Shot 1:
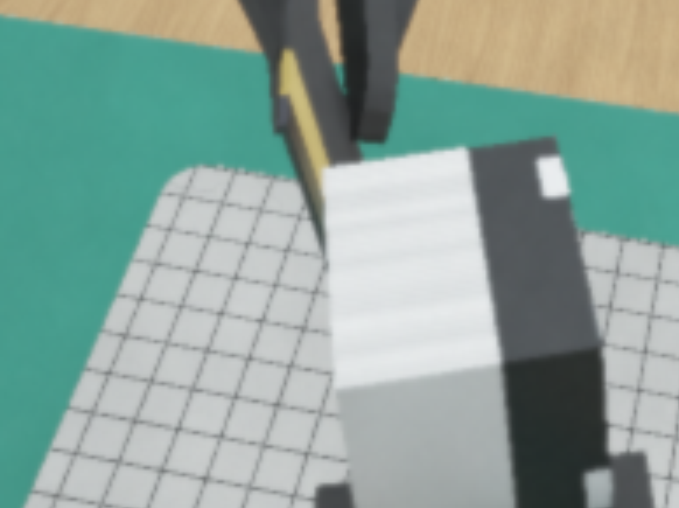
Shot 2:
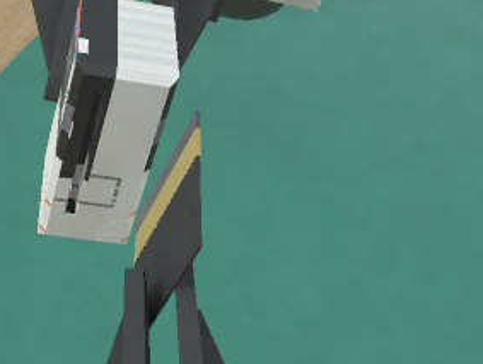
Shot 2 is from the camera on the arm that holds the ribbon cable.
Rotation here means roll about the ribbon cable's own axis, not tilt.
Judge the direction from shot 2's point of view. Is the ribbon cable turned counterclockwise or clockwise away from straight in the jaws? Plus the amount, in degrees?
Clockwise, 25 degrees
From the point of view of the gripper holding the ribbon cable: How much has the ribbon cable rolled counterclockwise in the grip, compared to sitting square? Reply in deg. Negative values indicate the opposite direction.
-25
